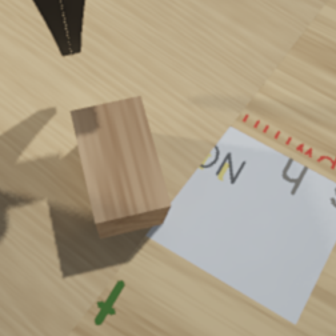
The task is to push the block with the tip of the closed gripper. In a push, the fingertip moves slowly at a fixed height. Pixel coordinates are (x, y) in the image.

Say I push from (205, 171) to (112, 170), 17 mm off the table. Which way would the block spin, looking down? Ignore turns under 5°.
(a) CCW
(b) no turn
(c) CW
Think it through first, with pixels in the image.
In the image, it goes mostly left.
The center of mass is at (119, 171).
The push's line passes through the center of mass.
Pushing left, through the center of mass, slides it with almost no turn.
Answer: b
